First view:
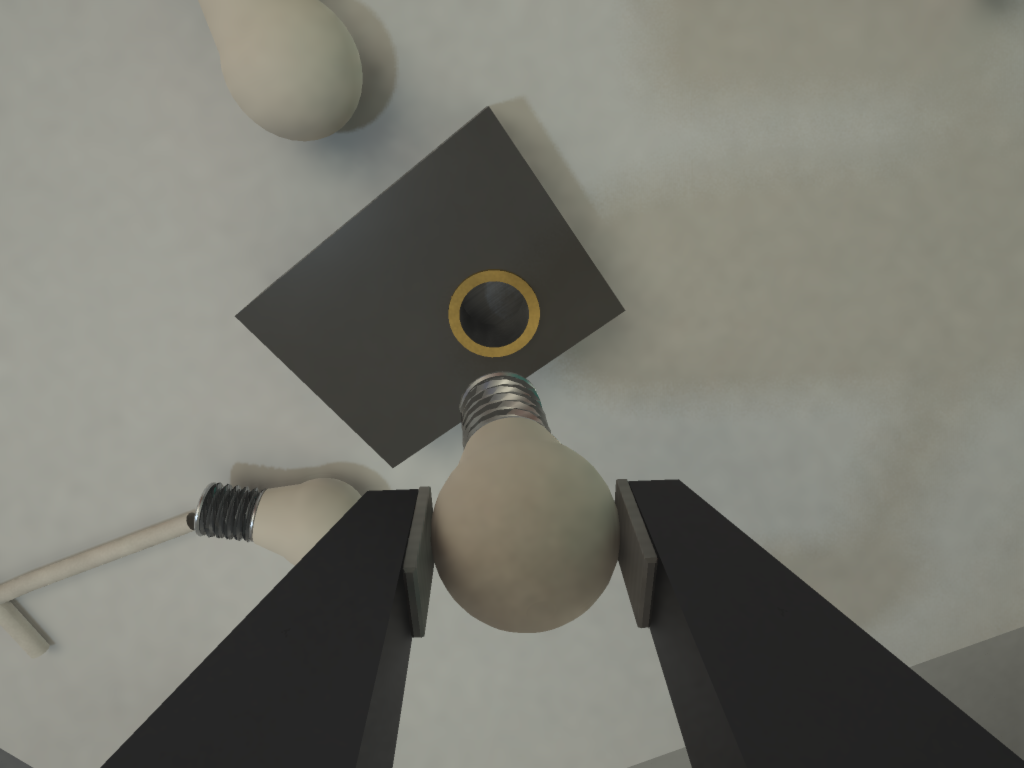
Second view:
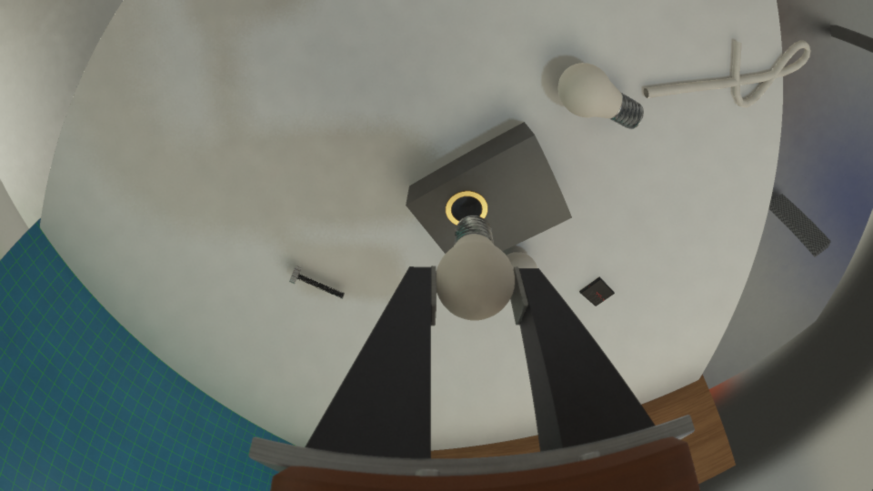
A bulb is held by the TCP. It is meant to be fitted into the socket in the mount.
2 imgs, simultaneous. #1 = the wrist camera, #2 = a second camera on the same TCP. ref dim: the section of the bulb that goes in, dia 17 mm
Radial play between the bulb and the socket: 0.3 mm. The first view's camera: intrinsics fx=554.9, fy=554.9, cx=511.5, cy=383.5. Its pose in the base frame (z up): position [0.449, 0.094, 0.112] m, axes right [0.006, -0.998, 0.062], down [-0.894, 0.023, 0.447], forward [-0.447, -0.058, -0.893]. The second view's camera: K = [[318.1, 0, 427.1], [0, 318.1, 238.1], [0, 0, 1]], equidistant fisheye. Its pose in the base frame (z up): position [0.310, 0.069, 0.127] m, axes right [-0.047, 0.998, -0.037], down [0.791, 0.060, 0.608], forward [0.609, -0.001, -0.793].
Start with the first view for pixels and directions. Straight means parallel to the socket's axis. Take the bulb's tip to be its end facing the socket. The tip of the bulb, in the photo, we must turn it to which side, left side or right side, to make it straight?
right
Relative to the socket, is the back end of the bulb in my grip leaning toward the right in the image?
Yes
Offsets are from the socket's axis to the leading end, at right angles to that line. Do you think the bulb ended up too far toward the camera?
No
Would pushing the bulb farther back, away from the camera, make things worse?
Yes
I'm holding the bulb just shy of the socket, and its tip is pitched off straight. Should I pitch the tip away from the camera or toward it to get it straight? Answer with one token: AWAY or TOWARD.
AWAY
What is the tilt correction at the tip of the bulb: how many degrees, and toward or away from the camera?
5° away from the camera
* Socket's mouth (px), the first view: (494, 315)
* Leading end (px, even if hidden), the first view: (499, 403)
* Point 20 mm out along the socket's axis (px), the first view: (497, 346)
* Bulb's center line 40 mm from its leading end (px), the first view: (529, 553)
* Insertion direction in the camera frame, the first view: [-0.06, -0.45, 0.89]
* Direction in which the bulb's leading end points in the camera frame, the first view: [-0.13, -0.52, 0.84]
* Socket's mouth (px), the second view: (466, 209)
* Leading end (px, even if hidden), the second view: (473, 230)
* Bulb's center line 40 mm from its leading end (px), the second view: (475, 288)
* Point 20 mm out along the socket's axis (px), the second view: (469, 231)
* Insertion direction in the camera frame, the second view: [0.04, -0.61, 0.79]
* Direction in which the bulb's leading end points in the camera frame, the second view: [0.10, -0.53, 0.84]
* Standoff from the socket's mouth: 31.2 mm
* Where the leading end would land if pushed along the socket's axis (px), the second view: (468, 196)
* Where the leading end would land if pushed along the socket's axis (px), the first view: (494, 346)
